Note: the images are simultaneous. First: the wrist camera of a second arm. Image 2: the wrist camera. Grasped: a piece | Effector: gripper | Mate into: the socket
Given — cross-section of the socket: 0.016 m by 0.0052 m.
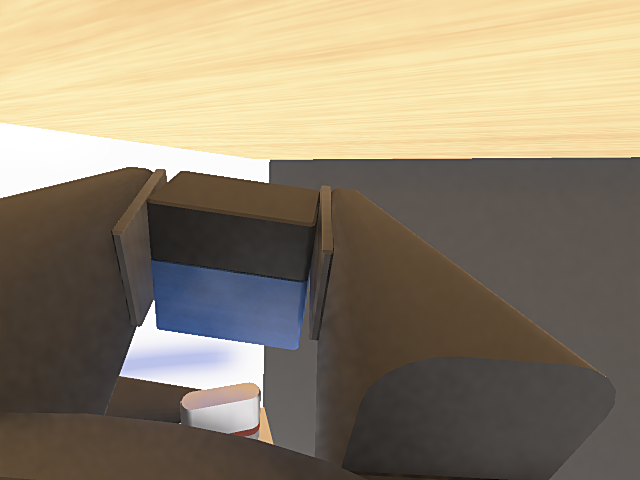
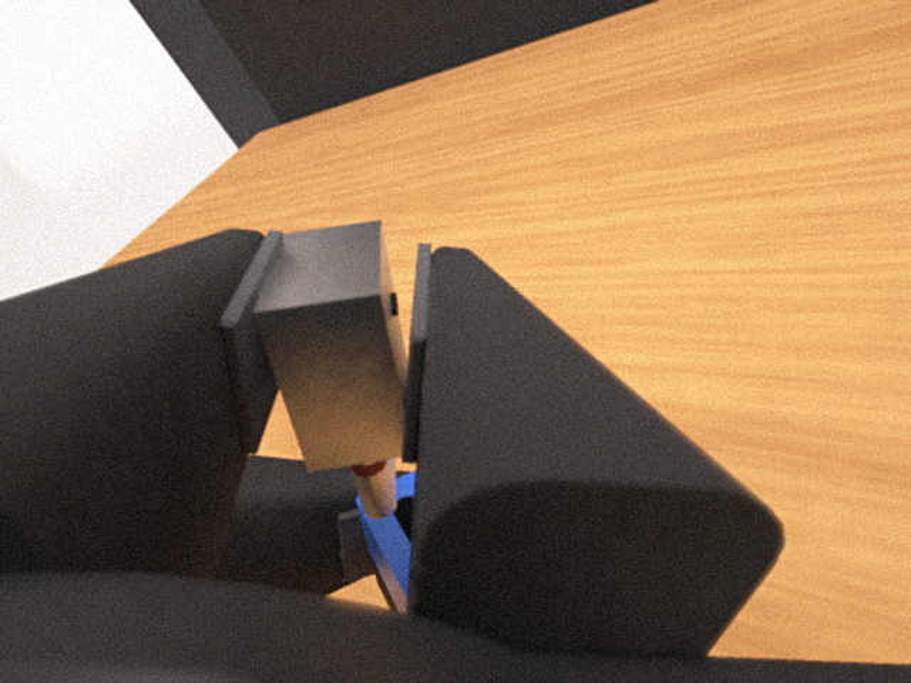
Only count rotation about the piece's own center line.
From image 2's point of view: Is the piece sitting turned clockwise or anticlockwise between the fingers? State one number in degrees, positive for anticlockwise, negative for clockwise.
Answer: +5
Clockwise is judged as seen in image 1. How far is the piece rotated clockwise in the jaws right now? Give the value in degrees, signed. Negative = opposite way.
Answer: +5
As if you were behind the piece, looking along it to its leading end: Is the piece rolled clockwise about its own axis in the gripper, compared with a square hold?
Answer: no
